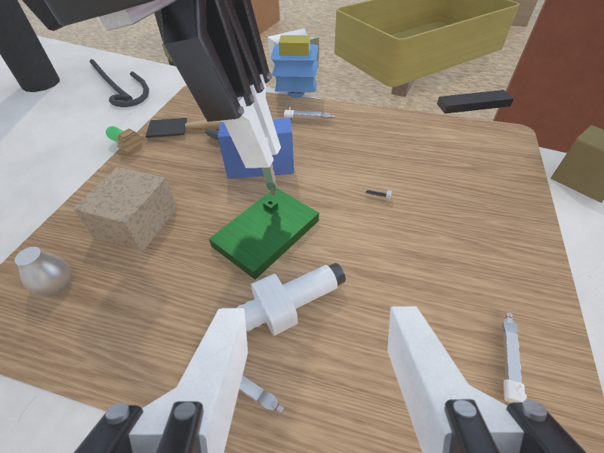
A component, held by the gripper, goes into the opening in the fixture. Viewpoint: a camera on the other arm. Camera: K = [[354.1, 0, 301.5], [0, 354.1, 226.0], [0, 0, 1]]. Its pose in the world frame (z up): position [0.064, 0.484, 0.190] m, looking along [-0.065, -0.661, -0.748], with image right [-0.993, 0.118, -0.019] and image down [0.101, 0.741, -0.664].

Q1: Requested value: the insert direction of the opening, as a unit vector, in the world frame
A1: [0.00, 0.00, -1.00]
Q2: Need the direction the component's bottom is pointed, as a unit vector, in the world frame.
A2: [-0.10, -0.01, -1.00]
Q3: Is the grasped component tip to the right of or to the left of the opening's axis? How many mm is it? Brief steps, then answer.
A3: Bottom at (273, 194), opening at (270, 202)
Gap along the axis ≈ 7.5 mm
Pushed straight in, it lands at (274, 200)
Its miss has a component of 4.5 px right
Scale that way ≈ 1.23 px/mm
Offset = 4.5 / 1.23 = 3.7 mm
Final answer: 3.7 mm right
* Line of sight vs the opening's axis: 46°
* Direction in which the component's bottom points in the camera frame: [0.12, 0.64, 0.76]
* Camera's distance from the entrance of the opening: 29.0 cm
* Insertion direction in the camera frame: [0.02, 0.66, 0.75]
